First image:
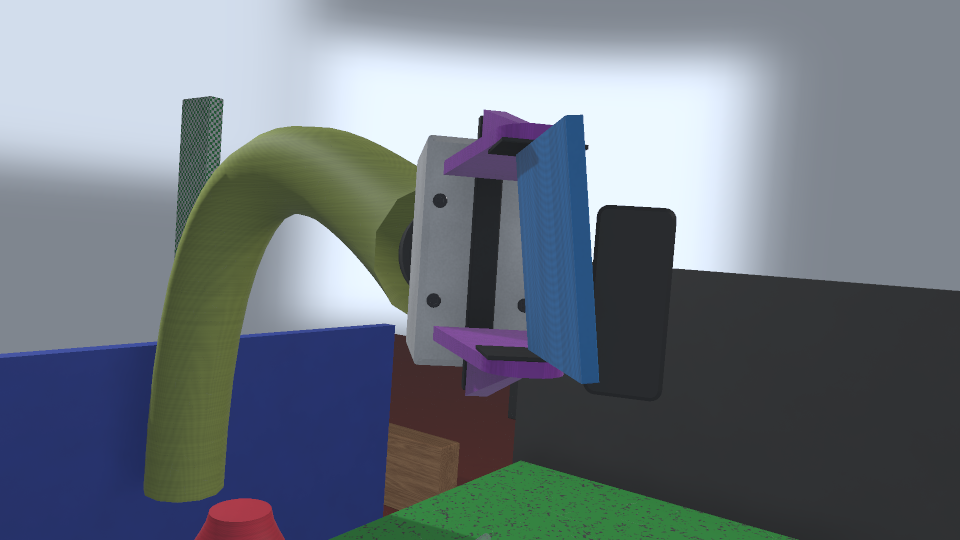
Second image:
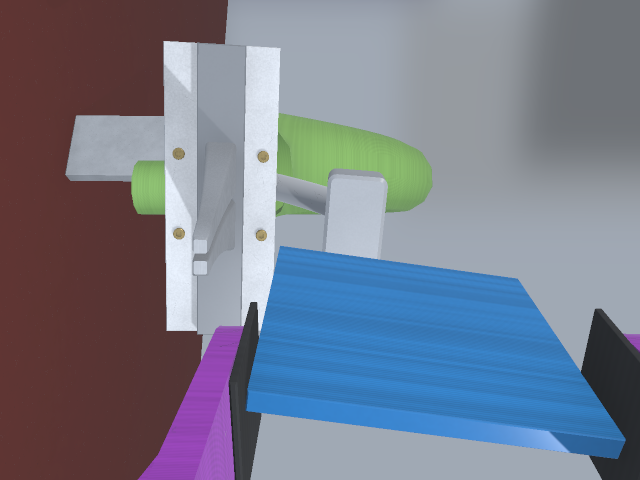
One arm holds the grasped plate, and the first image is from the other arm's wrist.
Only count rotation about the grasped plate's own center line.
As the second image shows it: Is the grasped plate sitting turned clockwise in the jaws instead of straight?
yes
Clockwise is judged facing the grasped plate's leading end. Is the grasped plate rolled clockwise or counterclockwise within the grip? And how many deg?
7 deg counterclockwise
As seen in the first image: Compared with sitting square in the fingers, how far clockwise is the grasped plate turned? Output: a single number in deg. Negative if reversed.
-7
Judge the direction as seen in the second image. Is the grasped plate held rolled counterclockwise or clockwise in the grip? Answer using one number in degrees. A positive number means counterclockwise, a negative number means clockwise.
-7
